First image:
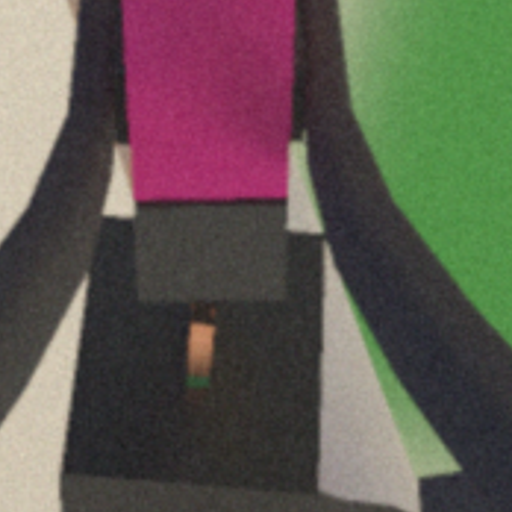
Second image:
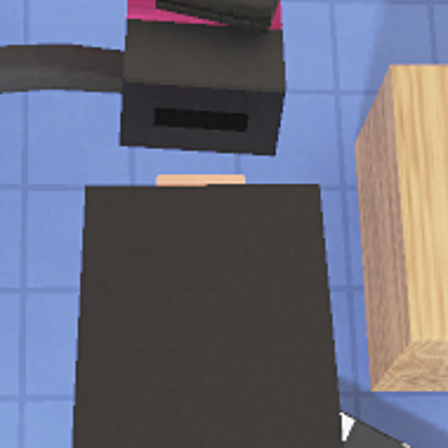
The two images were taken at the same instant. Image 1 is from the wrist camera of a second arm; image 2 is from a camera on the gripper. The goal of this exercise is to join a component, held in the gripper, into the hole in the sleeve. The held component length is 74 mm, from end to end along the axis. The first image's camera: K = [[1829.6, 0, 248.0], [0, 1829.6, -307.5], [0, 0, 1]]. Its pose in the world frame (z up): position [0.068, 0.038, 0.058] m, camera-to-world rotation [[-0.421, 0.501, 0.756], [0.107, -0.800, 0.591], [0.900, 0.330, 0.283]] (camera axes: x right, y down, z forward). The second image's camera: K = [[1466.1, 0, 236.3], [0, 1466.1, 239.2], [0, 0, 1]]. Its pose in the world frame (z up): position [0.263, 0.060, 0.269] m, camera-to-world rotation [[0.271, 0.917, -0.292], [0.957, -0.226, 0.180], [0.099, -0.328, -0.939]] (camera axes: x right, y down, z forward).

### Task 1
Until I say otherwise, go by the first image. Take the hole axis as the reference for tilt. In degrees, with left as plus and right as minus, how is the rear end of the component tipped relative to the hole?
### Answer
+3°

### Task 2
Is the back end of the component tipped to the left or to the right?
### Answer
left

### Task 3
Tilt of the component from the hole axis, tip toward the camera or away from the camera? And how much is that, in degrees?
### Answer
toward, 1°

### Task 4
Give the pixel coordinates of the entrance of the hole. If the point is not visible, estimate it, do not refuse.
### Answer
[210, 196]

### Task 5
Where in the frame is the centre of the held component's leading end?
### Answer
[206, 273]

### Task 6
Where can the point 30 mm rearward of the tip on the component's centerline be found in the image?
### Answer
[191, 462]

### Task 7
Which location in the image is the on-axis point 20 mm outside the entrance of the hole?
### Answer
[212, 343]

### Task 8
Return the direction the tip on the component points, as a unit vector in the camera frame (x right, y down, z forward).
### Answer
[0.06, -0.78, -0.63]

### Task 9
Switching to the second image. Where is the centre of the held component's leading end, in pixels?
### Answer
[201, 179]

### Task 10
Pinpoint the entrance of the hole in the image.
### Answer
[201, 119]

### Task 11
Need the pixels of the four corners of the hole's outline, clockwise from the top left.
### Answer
[155, 107], [248, 114], [246, 132], [153, 125]

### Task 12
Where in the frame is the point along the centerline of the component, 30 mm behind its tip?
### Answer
[205, 393]

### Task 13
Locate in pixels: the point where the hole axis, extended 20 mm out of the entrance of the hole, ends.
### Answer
[200, 238]

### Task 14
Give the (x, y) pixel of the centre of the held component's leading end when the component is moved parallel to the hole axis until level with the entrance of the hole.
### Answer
[201, 122]

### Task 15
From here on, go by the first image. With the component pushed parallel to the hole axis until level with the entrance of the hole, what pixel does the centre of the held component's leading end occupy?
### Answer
[205, 196]
